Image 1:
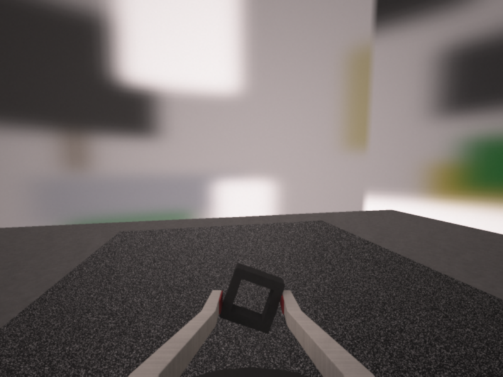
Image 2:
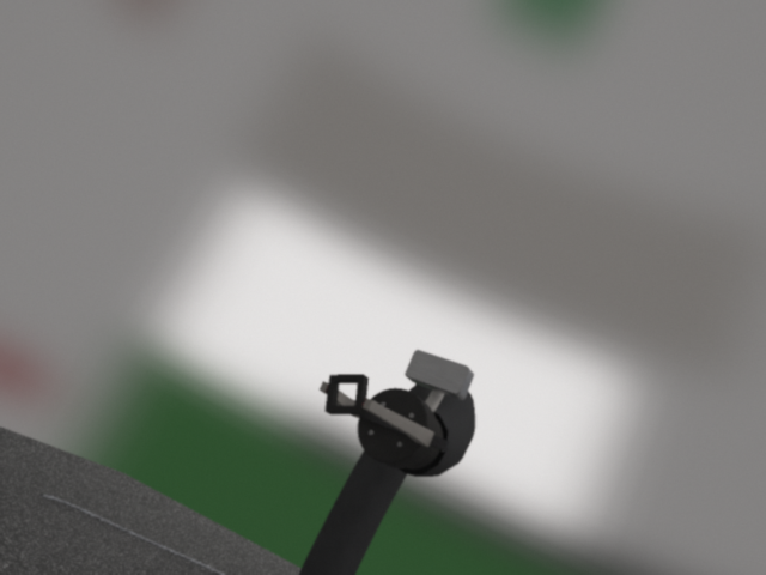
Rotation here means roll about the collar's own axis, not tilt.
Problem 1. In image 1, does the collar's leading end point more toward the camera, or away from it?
away

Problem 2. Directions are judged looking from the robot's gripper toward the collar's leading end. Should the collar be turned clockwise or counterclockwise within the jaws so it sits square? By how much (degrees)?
counterclockwise, 19°
